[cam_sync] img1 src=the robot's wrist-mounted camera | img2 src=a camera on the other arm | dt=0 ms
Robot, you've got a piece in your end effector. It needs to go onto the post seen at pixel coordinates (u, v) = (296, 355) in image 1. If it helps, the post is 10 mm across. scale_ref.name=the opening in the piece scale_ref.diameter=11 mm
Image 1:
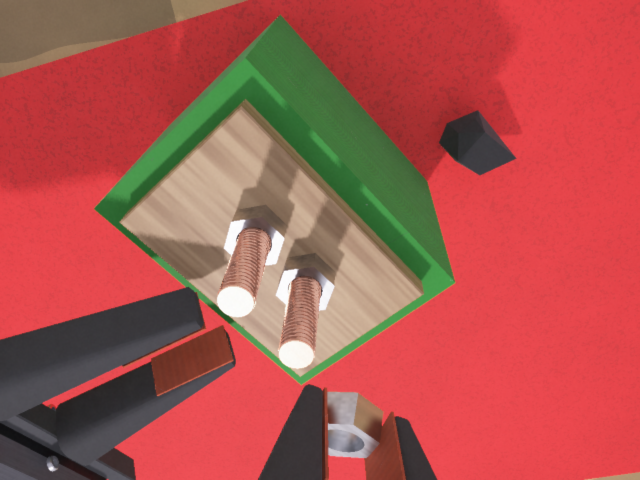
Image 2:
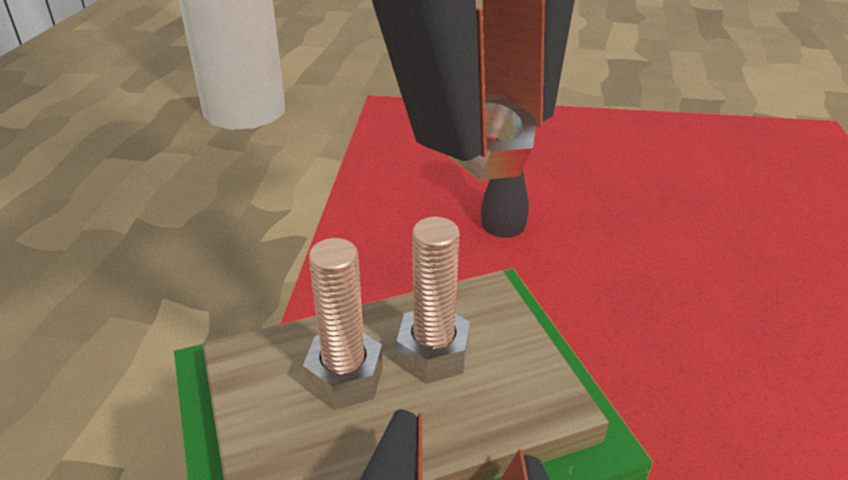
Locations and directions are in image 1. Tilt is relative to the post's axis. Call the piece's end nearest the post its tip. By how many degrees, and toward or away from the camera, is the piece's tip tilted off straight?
16 degrees, toward the camera.
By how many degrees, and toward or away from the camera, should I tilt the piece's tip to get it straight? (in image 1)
16 degrees, away from the camera.
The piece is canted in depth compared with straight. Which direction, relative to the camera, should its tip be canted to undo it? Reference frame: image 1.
Away from the camera
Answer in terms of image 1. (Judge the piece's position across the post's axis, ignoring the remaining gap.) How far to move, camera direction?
5 mm toward the camera.
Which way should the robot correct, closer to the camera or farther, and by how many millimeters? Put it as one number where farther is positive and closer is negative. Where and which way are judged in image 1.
-5 mm
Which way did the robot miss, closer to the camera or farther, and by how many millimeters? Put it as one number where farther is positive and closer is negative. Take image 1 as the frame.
+5 mm
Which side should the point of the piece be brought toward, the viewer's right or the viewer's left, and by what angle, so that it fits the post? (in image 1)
The viewer's left, 7°
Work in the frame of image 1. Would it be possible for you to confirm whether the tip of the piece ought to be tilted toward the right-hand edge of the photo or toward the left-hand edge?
It ought to be tilted toward the left-hand edge.
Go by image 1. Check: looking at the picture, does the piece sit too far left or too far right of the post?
Too far right
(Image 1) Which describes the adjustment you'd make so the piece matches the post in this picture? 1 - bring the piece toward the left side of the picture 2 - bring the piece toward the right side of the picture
1
